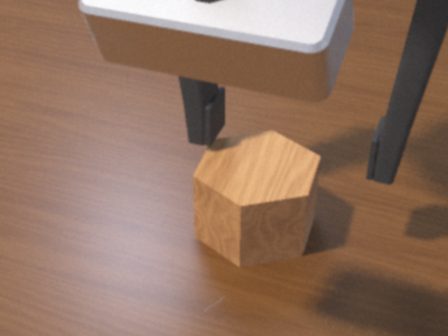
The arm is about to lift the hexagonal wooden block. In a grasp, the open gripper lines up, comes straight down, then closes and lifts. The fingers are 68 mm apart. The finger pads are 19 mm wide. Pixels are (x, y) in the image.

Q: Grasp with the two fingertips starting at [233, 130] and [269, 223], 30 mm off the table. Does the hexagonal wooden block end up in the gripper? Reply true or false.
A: true
